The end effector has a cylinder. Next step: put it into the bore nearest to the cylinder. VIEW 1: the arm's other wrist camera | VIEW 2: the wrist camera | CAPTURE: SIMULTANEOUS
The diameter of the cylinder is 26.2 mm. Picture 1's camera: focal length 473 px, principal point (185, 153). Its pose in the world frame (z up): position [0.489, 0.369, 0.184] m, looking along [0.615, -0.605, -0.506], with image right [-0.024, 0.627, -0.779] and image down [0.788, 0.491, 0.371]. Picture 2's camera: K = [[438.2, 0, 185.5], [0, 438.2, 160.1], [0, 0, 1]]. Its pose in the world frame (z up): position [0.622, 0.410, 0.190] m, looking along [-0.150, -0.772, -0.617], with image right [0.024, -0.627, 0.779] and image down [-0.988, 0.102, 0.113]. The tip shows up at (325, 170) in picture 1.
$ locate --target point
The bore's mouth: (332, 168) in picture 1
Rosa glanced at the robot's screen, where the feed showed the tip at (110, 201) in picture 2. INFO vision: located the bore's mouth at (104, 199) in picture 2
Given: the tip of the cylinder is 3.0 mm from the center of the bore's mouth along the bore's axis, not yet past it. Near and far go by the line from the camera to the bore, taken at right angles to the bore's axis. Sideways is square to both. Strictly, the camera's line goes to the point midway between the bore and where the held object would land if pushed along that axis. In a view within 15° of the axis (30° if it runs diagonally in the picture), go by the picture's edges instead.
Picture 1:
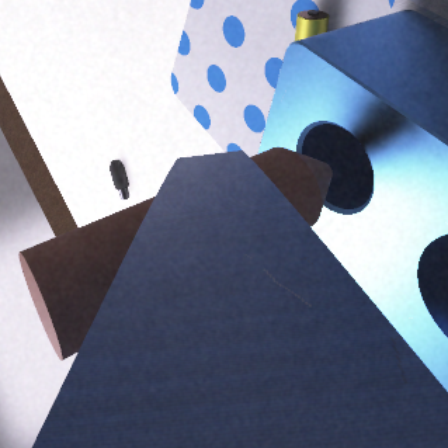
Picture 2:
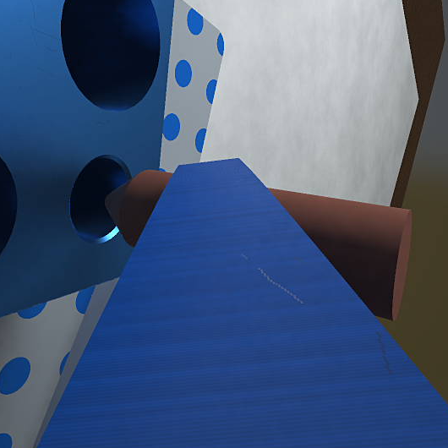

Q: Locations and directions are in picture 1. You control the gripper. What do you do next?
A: It's lined up and straight, so guide it straight in.
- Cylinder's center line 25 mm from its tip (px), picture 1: (265, 199)
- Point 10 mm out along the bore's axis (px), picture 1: (309, 179)
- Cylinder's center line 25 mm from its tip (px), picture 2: (168, 213)
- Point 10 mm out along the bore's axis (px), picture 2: (125, 203)
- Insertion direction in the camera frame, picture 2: [-0.83, -0.11, 0.54]
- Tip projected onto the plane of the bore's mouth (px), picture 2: (104, 199)
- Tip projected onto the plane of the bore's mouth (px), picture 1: (331, 167)
